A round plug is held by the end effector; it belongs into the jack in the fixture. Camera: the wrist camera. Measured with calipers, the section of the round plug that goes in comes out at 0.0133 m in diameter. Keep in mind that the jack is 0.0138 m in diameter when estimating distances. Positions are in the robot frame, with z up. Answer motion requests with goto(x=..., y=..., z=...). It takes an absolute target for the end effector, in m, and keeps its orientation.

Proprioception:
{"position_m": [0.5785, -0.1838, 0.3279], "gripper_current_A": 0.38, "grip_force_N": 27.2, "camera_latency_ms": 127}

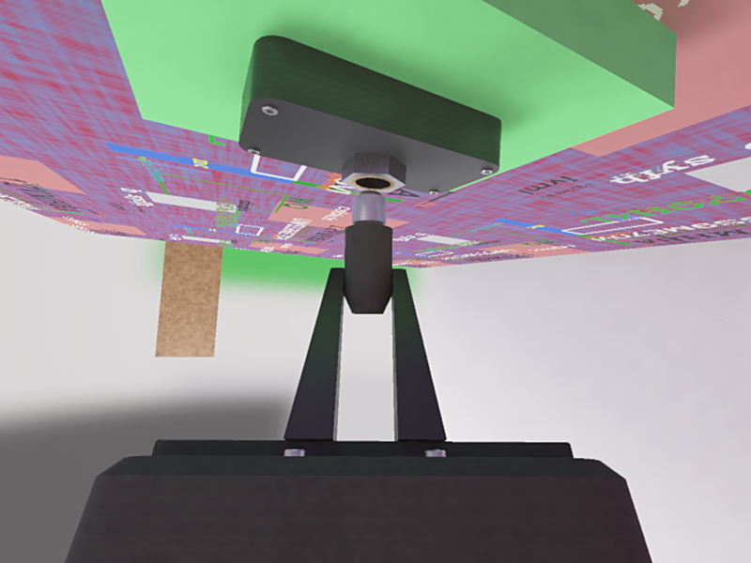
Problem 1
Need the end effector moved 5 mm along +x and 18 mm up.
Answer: goto(x=0.5835, y=-0.1838, z=0.3459)
